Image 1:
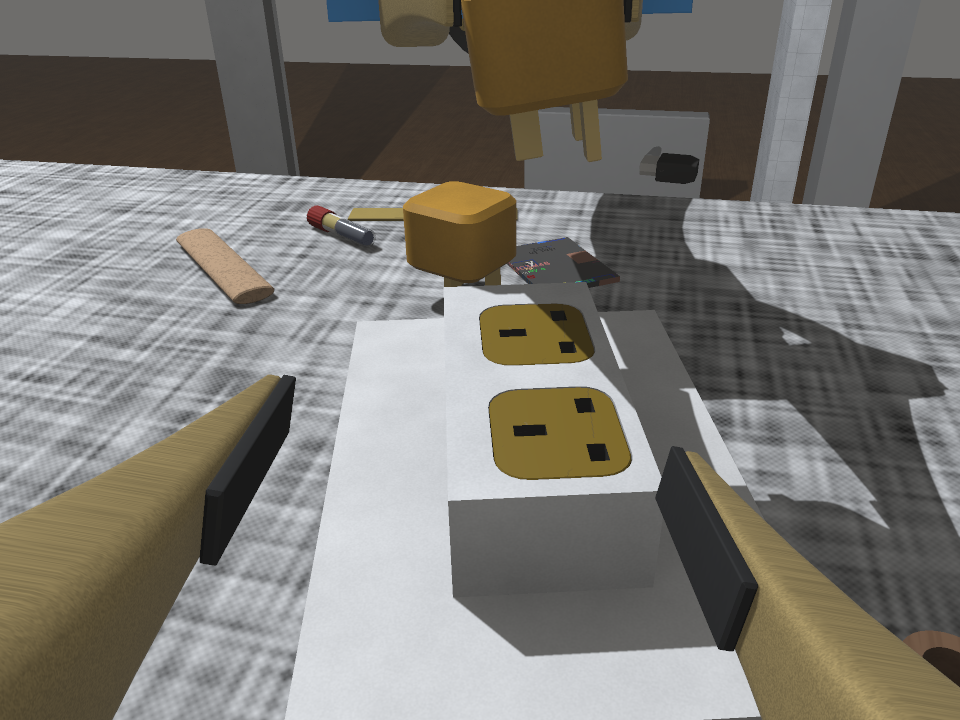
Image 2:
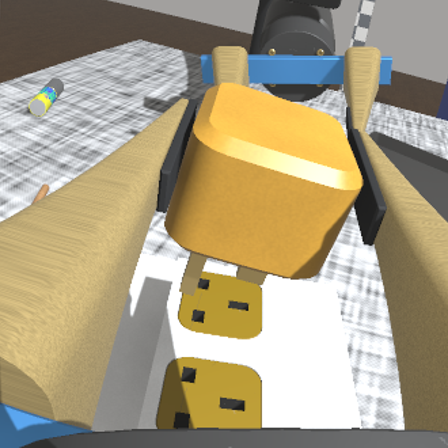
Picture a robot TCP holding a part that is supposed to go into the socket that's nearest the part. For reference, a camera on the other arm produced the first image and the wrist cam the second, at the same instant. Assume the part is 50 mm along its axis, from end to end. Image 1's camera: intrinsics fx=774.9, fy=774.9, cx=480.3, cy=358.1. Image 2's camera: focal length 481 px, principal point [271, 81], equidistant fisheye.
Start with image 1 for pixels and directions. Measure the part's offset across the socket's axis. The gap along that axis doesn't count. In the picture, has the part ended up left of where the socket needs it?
No

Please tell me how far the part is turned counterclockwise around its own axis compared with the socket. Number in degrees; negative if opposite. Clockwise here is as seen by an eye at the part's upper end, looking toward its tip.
0

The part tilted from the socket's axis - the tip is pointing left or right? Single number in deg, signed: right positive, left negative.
8

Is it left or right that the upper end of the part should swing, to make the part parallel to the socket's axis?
right

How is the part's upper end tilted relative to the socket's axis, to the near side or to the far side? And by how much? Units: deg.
1° to the near side
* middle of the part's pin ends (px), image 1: [554, 153]
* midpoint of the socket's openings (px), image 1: [534, 332]
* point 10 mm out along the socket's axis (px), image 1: [535, 305]
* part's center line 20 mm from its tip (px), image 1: [546, 83]
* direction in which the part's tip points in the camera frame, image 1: [0.16, 0.84, 0.51]
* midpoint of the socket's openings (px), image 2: [211, 401]
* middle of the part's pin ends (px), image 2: [224, 272]
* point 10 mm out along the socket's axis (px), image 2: [215, 386]
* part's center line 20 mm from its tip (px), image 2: [245, 218]
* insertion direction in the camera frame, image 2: [-0.20, 0.94, 0.27]
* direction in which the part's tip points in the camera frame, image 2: [-0.33, 0.90, 0.27]
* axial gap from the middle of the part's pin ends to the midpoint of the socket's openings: 61.7 mm
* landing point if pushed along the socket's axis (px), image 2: [200, 393]
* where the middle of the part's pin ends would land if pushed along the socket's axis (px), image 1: [548, 335]

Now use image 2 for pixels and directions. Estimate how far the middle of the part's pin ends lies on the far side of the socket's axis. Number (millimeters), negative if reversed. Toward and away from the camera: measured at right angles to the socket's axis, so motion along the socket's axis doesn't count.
2.5

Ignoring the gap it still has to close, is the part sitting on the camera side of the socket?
No
